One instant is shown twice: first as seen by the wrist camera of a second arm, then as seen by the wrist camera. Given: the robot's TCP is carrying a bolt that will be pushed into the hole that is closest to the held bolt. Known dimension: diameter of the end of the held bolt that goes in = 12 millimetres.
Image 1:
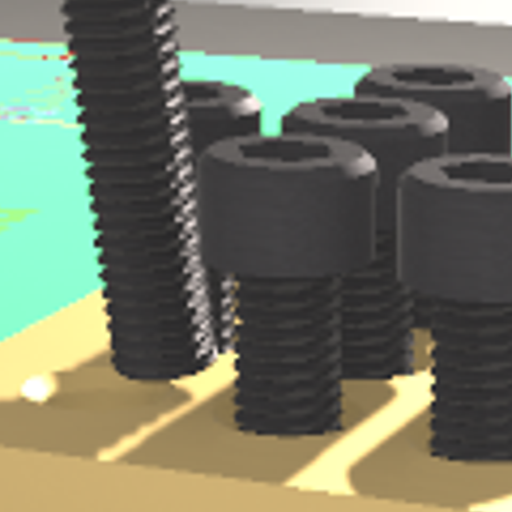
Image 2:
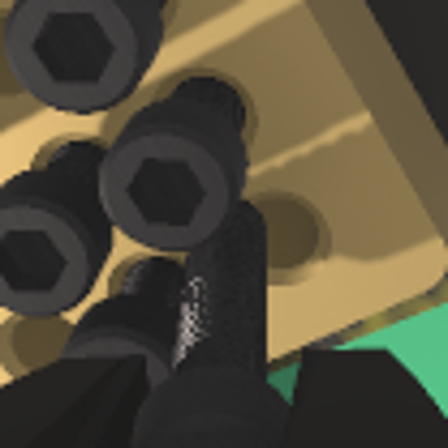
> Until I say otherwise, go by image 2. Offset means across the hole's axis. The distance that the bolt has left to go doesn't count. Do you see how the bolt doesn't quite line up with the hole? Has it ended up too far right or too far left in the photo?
It's ended up too far left.

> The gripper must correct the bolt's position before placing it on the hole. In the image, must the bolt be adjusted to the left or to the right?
To the right

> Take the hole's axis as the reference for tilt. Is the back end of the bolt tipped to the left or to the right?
right

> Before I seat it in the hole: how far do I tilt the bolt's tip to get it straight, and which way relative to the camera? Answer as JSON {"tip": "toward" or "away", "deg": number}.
{"tip": "toward", "deg": 2}

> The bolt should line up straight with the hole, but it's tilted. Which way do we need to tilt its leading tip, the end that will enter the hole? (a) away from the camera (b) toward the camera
b
